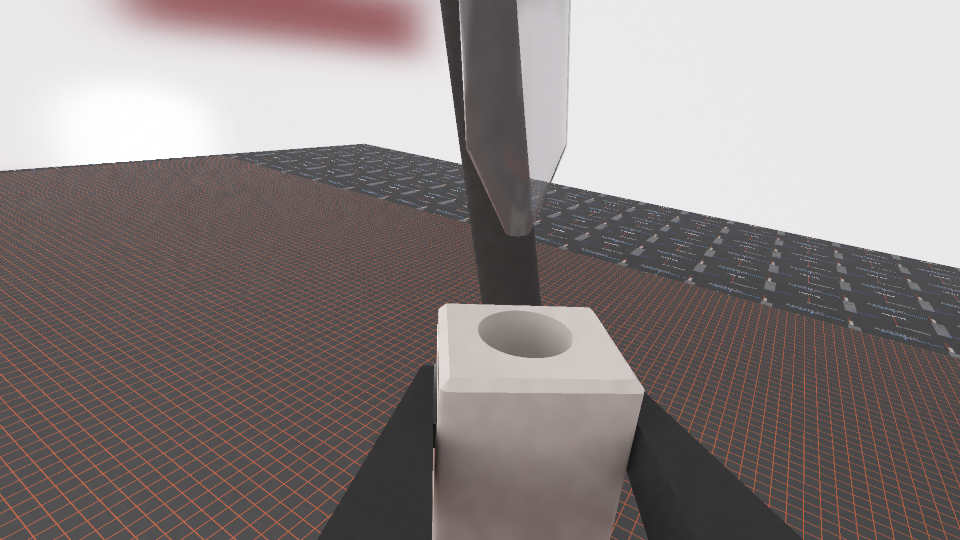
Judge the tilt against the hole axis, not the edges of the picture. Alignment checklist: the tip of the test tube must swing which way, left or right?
left
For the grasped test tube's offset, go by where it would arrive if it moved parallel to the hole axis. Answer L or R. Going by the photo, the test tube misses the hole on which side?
L
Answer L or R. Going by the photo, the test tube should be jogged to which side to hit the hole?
R
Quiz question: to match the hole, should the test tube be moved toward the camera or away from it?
Toward it
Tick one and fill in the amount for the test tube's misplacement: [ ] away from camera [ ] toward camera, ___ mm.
Away from camera, 7.6 mm
